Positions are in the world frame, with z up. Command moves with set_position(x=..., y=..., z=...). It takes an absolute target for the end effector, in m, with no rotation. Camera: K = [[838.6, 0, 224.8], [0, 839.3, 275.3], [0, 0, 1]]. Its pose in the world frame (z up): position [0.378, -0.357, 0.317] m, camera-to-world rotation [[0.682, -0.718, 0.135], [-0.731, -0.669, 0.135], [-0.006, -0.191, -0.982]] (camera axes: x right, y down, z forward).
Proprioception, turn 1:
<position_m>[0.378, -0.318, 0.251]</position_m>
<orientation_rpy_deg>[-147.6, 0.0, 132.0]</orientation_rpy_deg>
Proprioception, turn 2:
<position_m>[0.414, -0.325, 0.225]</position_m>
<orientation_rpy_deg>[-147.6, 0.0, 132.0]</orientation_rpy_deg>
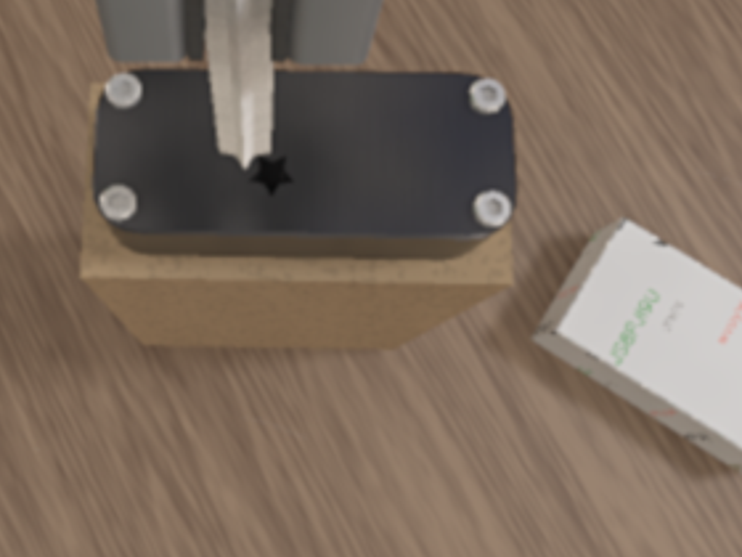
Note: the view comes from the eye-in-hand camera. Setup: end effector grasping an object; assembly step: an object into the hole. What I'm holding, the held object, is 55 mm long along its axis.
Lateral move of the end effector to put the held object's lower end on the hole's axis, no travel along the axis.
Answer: set_position(x=0.419, y=-0.328, z=0.225)

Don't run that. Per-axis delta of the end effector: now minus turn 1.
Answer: [0.036, -0.007, -0.026]

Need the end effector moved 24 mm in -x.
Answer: set_position(x=0.390, y=-0.325, z=0.225)
